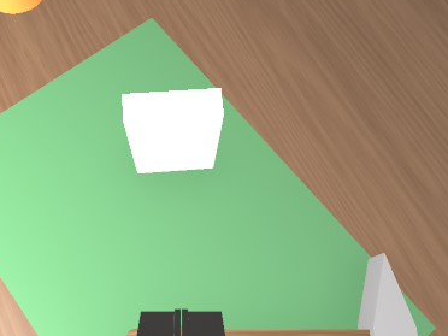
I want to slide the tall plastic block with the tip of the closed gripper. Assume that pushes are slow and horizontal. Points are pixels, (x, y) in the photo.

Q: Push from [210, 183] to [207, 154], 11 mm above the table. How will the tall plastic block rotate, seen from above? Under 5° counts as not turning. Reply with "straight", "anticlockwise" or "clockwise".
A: anticlockwise
